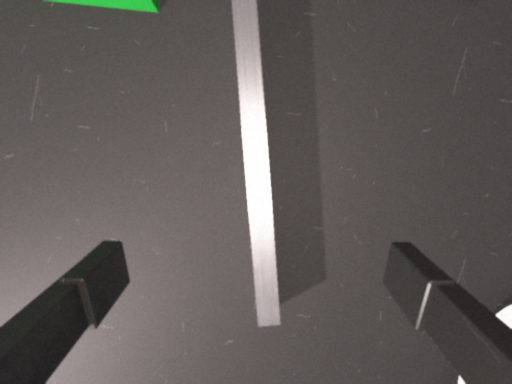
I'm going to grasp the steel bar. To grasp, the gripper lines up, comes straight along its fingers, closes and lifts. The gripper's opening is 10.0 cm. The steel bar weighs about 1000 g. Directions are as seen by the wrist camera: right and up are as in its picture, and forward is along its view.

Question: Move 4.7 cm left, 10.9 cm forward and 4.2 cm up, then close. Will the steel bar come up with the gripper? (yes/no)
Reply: no
